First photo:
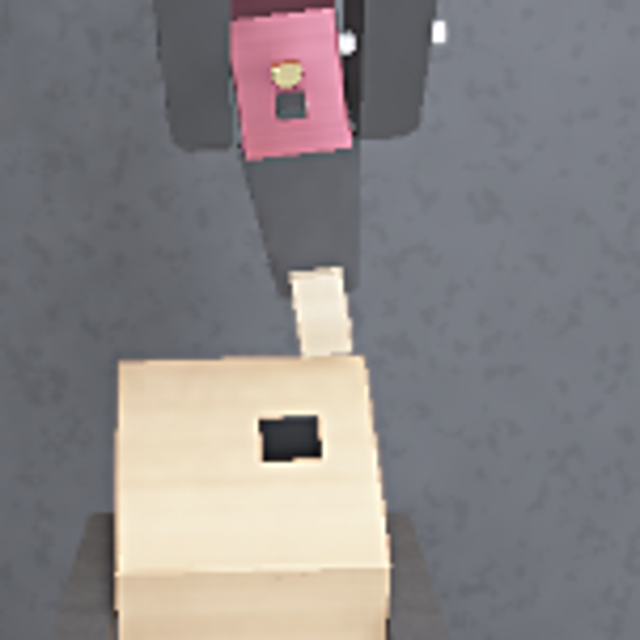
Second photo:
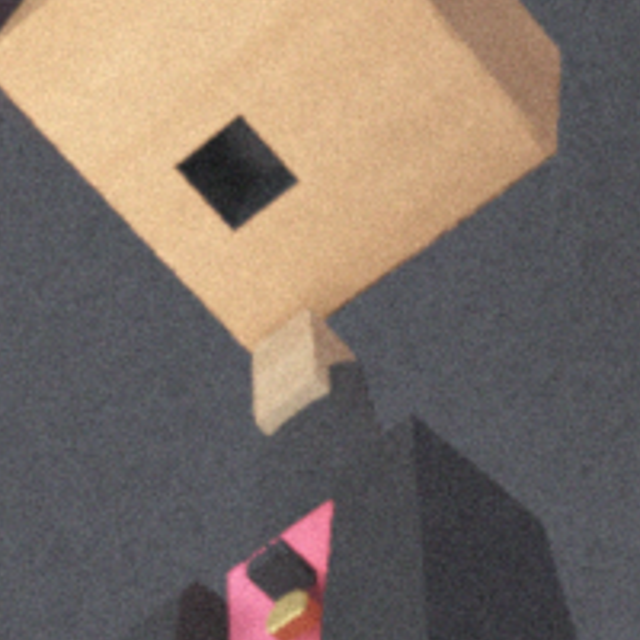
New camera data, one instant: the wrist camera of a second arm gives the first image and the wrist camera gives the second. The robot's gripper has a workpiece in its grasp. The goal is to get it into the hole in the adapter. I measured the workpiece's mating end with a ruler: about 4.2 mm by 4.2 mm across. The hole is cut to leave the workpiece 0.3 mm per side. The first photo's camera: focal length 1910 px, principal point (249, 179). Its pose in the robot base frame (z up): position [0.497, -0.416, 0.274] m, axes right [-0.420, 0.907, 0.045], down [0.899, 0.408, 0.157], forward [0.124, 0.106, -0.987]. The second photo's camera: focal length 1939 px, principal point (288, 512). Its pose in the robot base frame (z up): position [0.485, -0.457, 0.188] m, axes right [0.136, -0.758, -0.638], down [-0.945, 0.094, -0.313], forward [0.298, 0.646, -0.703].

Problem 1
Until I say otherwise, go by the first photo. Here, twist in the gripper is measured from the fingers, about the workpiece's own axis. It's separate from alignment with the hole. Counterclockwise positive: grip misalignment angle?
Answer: -6°

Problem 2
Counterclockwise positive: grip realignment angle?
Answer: +6°

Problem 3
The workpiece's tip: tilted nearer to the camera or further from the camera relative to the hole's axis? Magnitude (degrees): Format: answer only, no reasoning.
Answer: Nearer, 5 deg

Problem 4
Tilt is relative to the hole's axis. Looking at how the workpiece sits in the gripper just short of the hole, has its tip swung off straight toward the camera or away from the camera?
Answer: Its tip has swung 5° toward the camera.

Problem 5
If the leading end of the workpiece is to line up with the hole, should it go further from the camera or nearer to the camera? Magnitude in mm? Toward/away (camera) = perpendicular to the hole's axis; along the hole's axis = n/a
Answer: Nearer, 10.6 mm

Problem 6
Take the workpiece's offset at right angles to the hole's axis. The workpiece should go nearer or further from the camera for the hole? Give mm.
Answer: Nearer, 10.6 mm.

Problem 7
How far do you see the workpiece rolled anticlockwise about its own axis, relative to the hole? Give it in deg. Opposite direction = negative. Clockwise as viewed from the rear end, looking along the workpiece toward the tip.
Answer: -1
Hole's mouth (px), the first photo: (290, 438)
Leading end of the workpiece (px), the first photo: (326, 340)
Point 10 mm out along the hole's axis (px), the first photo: (292, 351)
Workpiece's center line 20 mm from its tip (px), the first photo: (299, 149)
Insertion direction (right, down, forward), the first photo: [0.00, 0.78, 0.63]
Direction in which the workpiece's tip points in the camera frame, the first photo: [0.13, 0.83, 0.54]
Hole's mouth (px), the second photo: (236, 174)
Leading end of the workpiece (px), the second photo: (304, 351)
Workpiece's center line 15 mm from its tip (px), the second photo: (316, 489)
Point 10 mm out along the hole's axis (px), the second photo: (206, 252)
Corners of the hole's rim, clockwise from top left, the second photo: (177, 167), (239, 117), (296, 181), (233, 229)
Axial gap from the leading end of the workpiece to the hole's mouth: 1.3 mm
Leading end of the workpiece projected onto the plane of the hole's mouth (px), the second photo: (306, 340)
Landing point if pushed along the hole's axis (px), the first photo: (325, 351)

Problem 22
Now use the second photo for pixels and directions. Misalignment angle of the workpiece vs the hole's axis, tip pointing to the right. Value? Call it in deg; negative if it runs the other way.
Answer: -9

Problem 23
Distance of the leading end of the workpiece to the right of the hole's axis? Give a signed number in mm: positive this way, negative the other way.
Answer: +6.7

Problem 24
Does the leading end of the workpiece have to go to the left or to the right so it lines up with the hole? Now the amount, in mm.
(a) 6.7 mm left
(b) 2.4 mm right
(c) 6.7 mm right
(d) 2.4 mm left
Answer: a
